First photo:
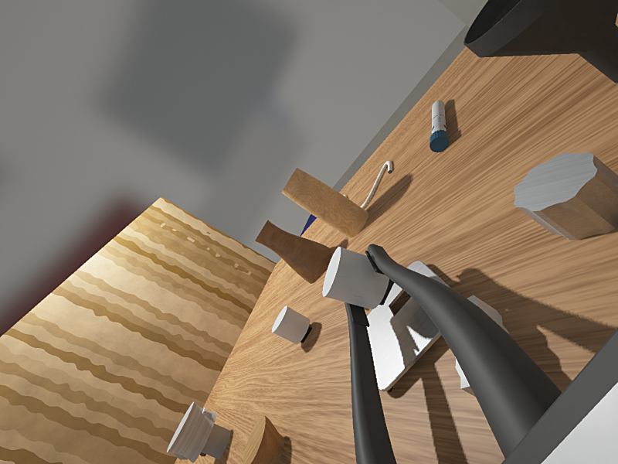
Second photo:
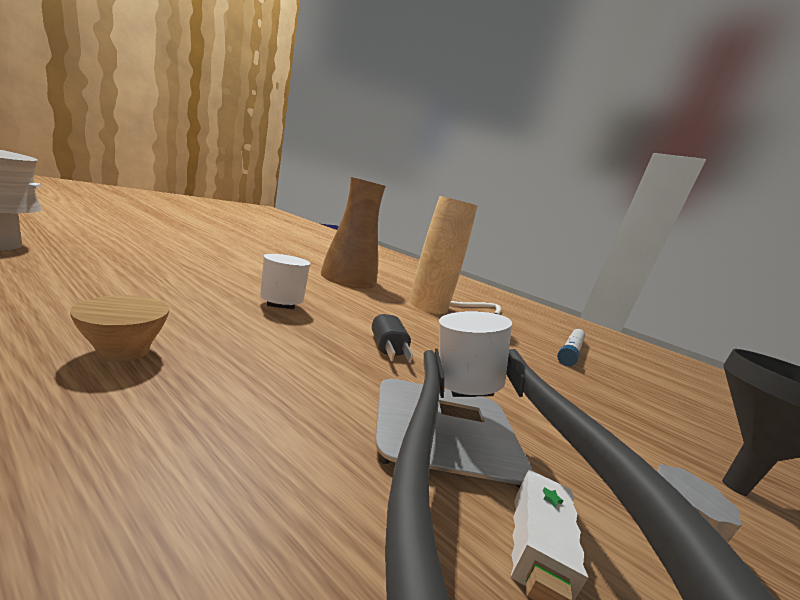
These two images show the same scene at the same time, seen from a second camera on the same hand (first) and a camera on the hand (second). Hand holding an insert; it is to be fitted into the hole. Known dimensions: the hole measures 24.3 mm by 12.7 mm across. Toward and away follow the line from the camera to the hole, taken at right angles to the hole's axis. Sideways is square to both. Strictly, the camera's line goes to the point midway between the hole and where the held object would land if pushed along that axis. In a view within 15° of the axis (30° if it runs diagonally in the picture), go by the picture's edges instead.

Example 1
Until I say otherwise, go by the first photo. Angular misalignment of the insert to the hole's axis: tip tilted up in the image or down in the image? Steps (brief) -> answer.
Tip at (387, 288)
30 mm back along its center line: (345, 276)
If it were straight, that would be at (351, 266)
The difference has a component of 11.3 px down in the image
At about 1.52 px/mm, that's 11.3 / 1.52 = 7.4 mm
Its back end leans asin(7.4 / 30) = 14° that way, so its tip points up in the image
Final answer: up
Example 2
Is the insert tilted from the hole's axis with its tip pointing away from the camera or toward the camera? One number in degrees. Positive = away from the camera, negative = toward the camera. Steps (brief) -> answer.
If it were straight, the insert would be seen about 60° from end-on
It's seen about 65° from end-on
Its back end leans 65 - 60 = 5° away from the camera, so its tip points toward the camera
Final answer: -5
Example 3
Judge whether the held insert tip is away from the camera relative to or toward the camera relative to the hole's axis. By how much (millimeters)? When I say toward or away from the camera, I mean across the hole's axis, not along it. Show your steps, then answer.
The first photo: tip at (387, 288), hole at (402, 298)
The second photo: tip at (471, 391), hole at (461, 410)
Let g be the gap along the axis, d the offset away from the first photo's camera, and s the offset downward in the first photo
s ≈ -0.6 mm
In the first photo it looks 10.7 mm out along the axis: 0.83 g + 0.55 d = 10.7
In the second photo it looks 1.4 mm across the axis (right is positive): -0.62 d - 0.78 s = 1.4
Solving: g = 13.9 mm, d = -1.5 mm
Final answer: toward, 1.5 mm
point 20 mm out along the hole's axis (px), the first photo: (378, 284)
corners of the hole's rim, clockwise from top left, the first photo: (409, 280), (417, 289), (394, 316), (388, 305)
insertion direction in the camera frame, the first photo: [0.84, 0.52, 0.15]
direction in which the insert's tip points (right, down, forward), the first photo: [0.95, 0.29, 0.09]
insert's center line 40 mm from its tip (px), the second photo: (475, 321)
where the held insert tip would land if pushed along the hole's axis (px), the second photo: (463, 412)
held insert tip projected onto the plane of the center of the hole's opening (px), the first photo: (403, 298)
